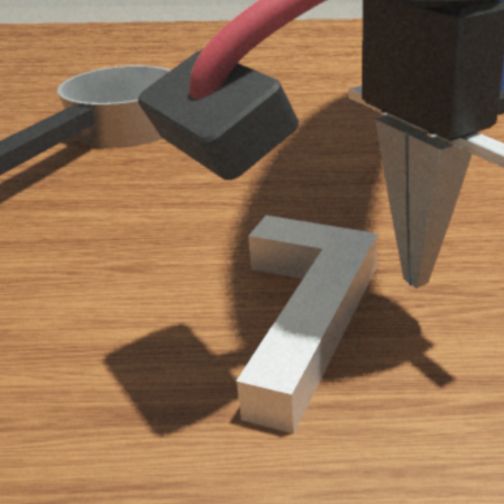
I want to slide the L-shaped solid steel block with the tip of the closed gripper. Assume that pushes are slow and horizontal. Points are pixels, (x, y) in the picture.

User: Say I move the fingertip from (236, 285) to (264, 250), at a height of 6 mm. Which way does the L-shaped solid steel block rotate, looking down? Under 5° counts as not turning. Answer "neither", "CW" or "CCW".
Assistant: CW
